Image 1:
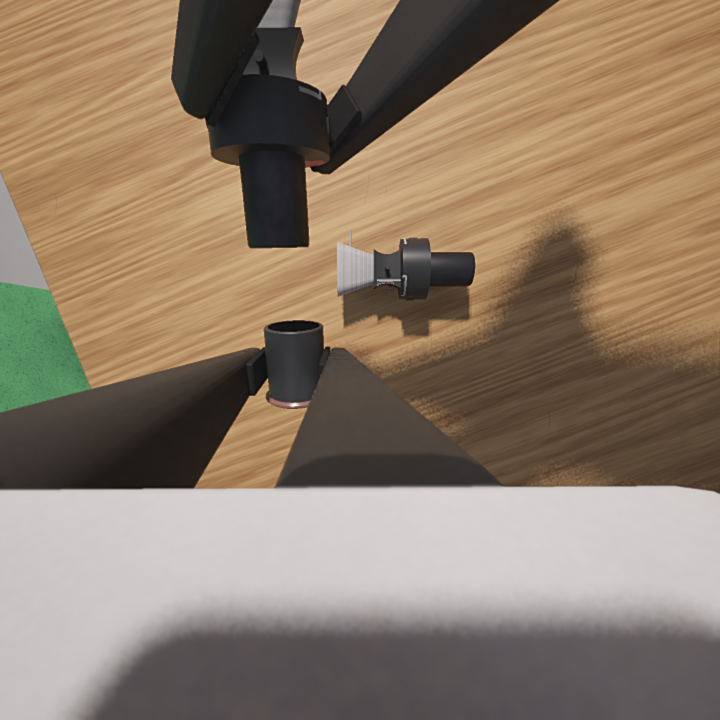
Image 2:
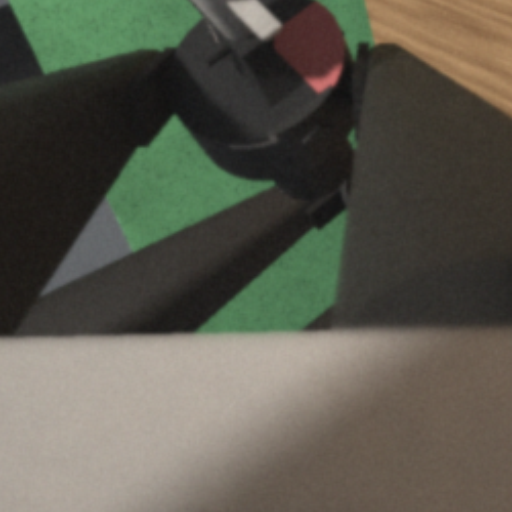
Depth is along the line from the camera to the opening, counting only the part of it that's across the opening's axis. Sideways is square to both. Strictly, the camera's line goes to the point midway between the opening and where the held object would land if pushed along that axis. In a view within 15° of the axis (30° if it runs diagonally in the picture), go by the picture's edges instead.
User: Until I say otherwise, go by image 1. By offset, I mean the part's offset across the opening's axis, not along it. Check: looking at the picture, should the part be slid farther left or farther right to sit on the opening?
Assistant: Farther right
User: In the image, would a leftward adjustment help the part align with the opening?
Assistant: No
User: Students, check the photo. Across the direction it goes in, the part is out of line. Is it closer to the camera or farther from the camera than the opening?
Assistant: Closer
